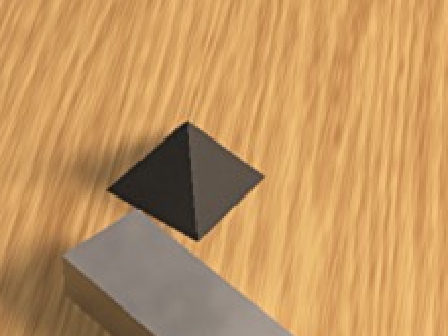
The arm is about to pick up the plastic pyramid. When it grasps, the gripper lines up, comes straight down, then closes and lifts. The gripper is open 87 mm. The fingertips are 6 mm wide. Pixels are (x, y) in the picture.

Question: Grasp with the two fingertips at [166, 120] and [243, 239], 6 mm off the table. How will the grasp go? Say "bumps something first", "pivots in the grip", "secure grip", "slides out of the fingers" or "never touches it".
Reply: slides out of the fingers
